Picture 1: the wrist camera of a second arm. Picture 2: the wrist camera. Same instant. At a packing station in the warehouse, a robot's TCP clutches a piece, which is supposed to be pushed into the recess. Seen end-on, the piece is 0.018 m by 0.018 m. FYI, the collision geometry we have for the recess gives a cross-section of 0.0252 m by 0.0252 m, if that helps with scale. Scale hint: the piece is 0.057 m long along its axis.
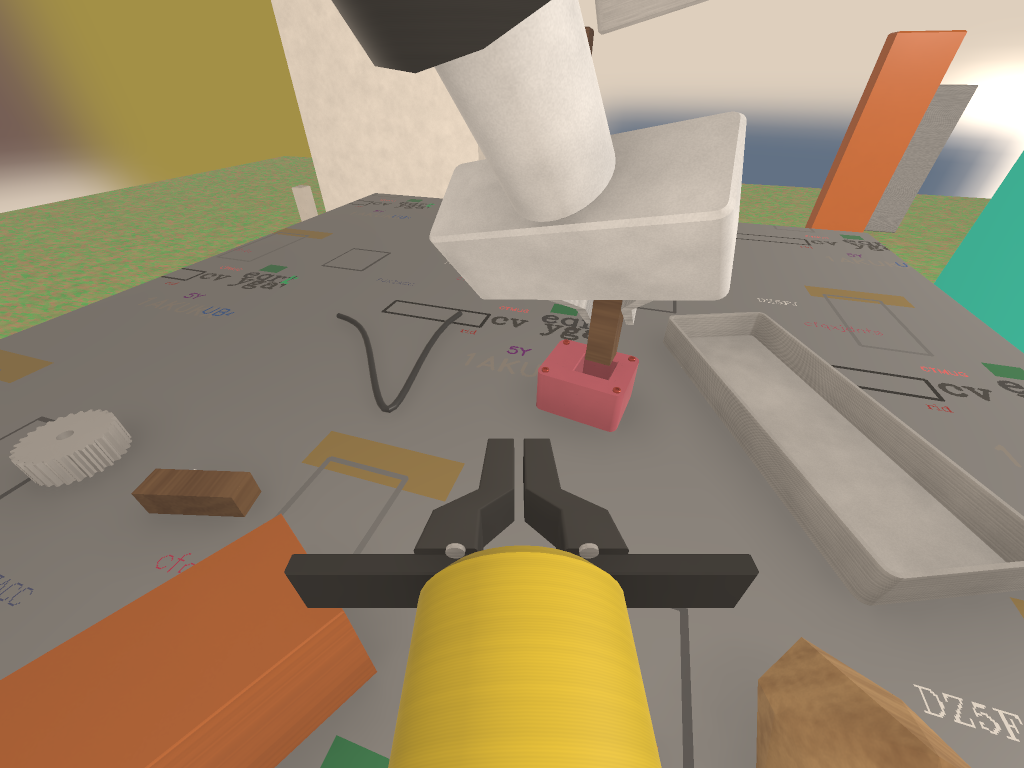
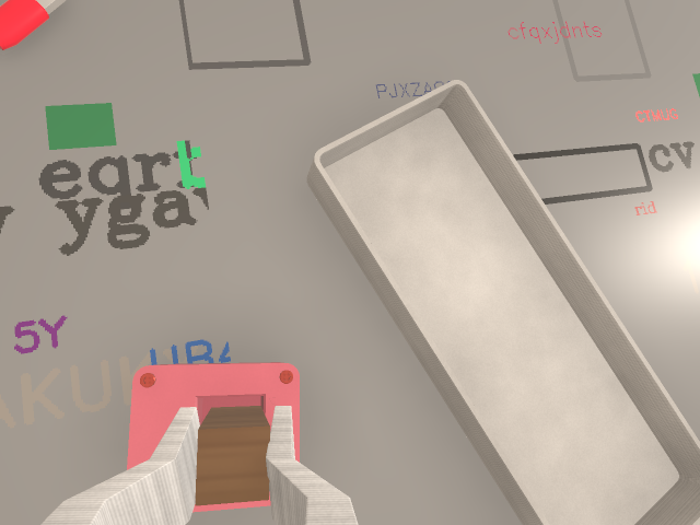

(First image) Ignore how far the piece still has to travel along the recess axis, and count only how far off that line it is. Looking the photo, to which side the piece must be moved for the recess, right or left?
Left

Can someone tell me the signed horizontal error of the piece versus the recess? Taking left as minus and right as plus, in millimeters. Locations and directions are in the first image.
+2 mm

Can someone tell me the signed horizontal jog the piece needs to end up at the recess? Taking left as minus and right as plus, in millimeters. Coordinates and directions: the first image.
-2 mm
